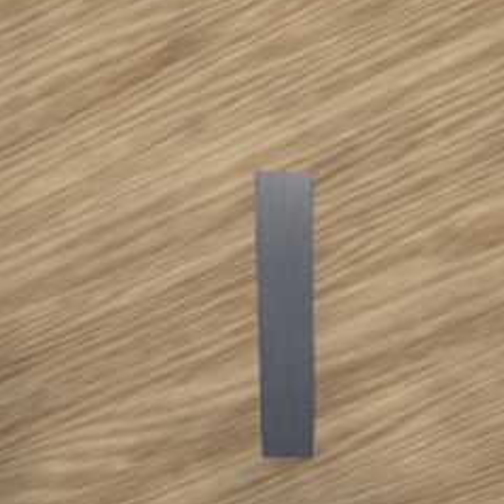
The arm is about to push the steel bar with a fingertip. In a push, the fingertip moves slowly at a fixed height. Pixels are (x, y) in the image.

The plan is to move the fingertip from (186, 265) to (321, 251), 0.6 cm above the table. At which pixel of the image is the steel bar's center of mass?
(286, 319)

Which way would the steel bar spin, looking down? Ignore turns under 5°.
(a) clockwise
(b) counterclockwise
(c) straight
a
